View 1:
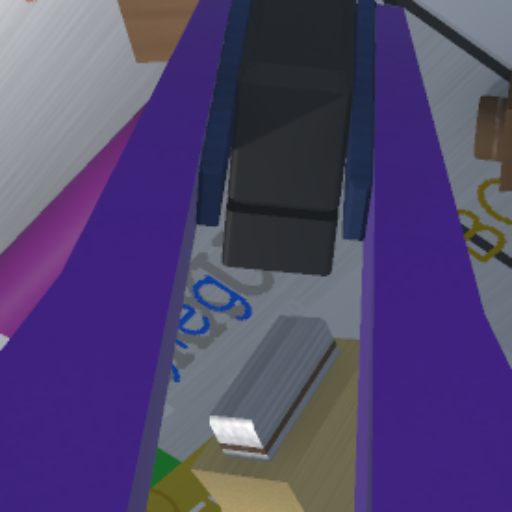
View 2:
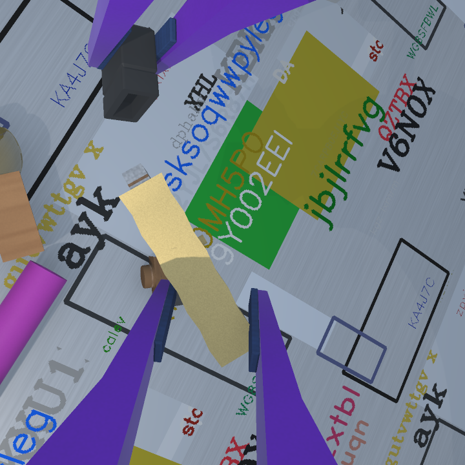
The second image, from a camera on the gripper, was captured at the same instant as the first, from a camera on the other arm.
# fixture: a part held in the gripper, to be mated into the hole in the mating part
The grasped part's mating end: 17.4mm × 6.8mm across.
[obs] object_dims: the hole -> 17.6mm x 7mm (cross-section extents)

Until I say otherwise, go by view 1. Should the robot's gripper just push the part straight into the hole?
Not yet. Swing the part's tail end 28° to the left, pivoting on its tip. Turn it 28° clockwise, as seen from its tail end. Then push it straight in.

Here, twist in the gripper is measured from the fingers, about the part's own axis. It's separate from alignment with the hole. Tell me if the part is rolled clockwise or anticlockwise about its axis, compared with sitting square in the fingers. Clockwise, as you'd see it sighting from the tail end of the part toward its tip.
Clockwise
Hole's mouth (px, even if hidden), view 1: x=282, y=209
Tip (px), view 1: x=266, y=364
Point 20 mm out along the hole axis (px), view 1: x=267, y=350
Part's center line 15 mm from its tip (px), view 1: x=312, y=459
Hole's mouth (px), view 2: x=130, y=106
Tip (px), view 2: x=134, y=171
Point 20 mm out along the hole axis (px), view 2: x=133, y=164
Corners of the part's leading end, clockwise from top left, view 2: x=121, y=173, x=140, y=163, x=145, y=169, x=128, y=179
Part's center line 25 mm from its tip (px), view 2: x=173, y=238
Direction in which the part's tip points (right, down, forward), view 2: [-0.50, -0.87, -0.06]
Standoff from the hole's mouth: 22.3 mm
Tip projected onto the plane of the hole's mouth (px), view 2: x=130, y=107
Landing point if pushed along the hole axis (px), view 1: x=282, y=208
